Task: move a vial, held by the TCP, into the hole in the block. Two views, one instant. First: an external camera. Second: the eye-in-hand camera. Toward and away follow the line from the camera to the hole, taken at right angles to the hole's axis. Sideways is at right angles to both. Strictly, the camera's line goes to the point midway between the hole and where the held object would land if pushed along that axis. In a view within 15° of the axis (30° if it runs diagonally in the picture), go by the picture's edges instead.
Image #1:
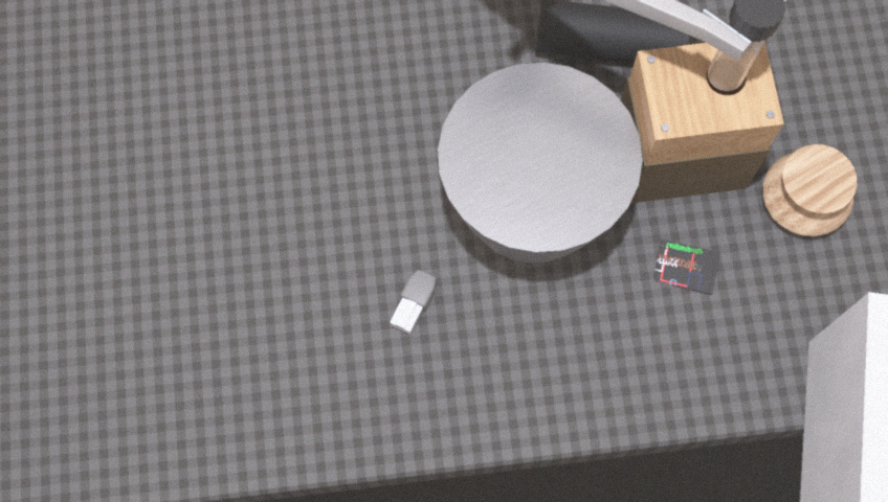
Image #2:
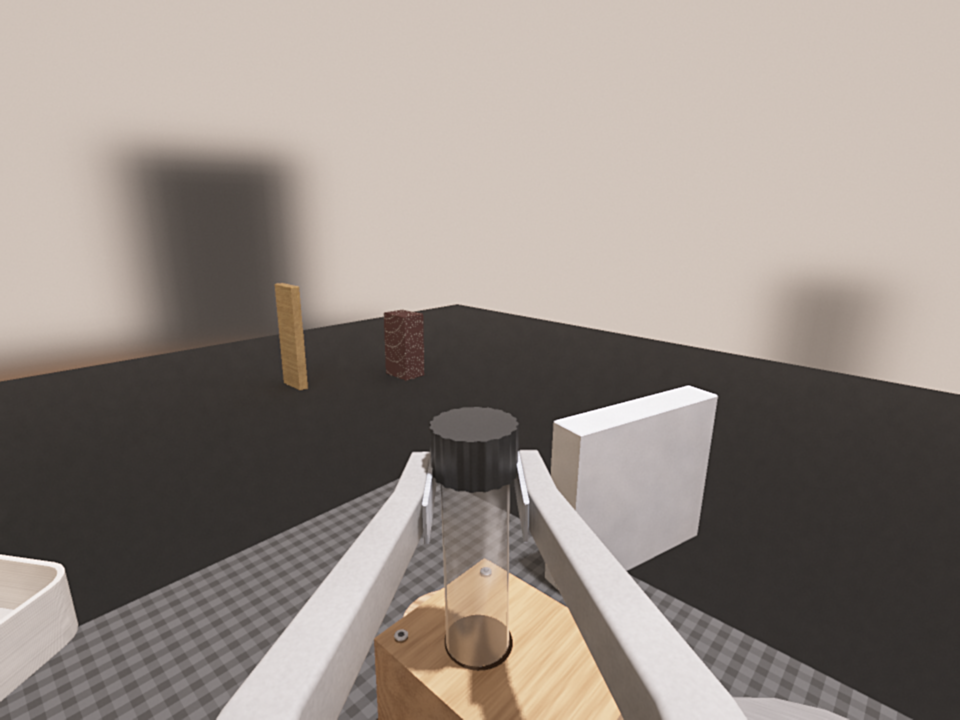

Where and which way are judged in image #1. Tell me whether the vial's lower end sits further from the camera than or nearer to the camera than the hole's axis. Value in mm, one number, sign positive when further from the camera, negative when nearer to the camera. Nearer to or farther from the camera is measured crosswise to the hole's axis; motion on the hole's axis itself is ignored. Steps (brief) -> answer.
Image #1: bottom at (725, 75), hole at (726, 77)
Image #2: bottom at (477, 642), hole at (478, 640)
Let g be the gap along the axis, d the offset away from image #1's camera, and s the offset to the right in image #1
s ≈ -0.8 mm
In image #1 it looks 0.7 mm out along the axis: 0.48 g + 0.88 d = 0.7
In image #2 it looks -0.4 mm out along the axis: 0.71 g - 0.18 d + 0.69 s = -0.4
Solving: g = 0.4 mm, d = 0.6 mm
Final answer: +0.6

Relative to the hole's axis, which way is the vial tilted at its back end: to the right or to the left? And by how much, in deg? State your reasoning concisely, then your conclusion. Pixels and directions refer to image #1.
Bottom at (725, 75)
50 mm back along its center line: (751, 24)
If it were straight, that would be at (748, 26)
The difference has a component of 1.5 px to the right
At about 2.26 px/mm, that's 1.5 / 2.26 = 0.7 mm
Its back end leans asin(0.7 / 50) = 1° that way, so its bottom points to the left
Final answer: 1° right

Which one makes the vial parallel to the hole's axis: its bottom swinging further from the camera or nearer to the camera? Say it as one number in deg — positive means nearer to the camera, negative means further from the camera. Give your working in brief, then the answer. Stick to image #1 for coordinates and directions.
Bottom at (725, 75)
50 mm back along its center line: (751, 24)
If it were straight, that would be at (748, 26)
The difference has a component of 2.3 px further from the camera
At about 1.99 px/mm, that's 2.3 / 1.99 = 1.2 mm
Its back end leans asin(1.2 / 50) = 1° that way, so its bottom points nearer to the camera
Final answer: -1
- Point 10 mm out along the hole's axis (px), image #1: (730, 68)
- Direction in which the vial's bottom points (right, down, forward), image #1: [-0.01, 0.32, 0.95]
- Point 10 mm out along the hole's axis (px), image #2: (479, 611)
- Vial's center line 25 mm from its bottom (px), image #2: (476, 566)
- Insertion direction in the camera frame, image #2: [-0.01, 0.96, 0.27]
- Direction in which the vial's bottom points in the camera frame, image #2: [0.01, 0.96, 0.26]
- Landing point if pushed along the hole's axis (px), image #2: (477, 643)
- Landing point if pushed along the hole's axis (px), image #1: (725, 75)
